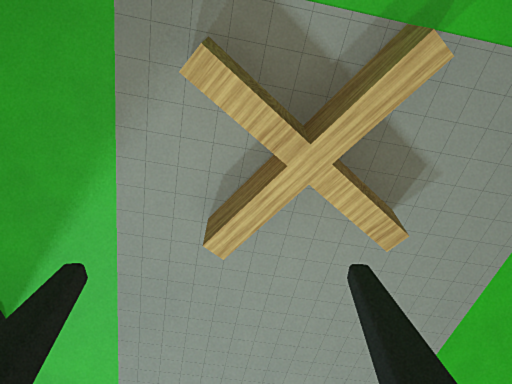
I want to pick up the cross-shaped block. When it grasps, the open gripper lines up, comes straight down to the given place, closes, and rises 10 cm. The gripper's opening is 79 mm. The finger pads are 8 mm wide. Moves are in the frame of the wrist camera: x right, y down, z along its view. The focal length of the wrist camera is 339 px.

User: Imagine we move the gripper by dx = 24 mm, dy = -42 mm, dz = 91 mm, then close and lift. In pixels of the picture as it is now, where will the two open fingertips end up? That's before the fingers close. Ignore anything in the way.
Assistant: [207, 160] and [346, 161]

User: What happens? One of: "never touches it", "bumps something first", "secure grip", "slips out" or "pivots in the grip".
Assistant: secure grip
